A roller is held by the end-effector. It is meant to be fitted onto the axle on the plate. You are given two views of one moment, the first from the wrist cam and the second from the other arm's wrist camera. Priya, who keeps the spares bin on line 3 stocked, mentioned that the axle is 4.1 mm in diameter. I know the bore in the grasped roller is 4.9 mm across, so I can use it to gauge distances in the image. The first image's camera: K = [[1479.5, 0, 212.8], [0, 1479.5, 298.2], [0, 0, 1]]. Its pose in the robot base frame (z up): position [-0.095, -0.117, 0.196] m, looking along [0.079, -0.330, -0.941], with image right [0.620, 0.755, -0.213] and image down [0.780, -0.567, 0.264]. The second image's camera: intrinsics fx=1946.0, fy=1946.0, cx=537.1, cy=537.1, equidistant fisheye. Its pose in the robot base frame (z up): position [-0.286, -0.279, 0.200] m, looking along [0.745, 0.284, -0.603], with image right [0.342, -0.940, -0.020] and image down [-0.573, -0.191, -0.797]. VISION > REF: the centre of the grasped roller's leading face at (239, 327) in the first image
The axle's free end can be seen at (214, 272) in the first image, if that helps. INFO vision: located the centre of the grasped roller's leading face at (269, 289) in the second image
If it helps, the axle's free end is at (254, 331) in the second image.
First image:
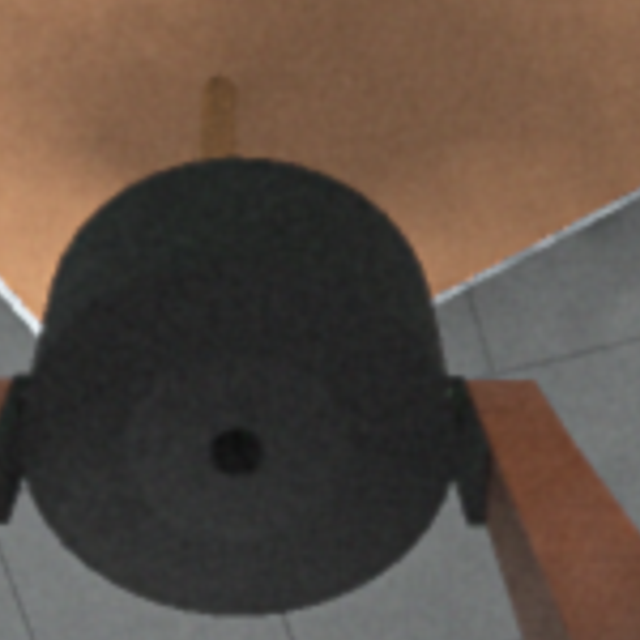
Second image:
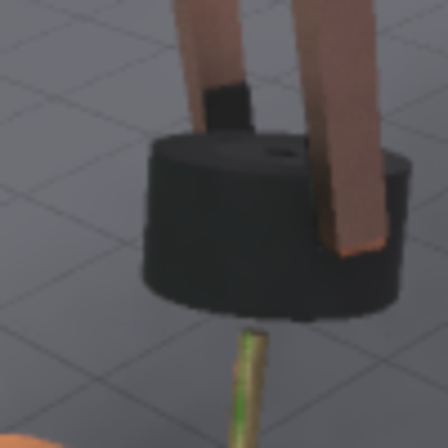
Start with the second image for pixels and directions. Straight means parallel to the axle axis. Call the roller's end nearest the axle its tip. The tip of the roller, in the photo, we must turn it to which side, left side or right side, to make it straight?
left

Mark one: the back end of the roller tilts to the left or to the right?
left

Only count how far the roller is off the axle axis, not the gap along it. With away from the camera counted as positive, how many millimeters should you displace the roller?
-3.3 mm

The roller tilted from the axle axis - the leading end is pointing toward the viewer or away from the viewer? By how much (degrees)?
1 degree away
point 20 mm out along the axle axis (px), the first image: (210, 398)
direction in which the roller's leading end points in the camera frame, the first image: [0.02, -0.51, 0.86]
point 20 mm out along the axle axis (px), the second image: (270, 189)
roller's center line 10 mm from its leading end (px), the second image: (275, 219)
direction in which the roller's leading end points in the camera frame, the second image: [-0.11, 0.93, 0.34]
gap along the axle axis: 5.4 mm
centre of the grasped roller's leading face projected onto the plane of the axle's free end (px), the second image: (265, 327)
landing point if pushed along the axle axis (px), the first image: (239, 296)
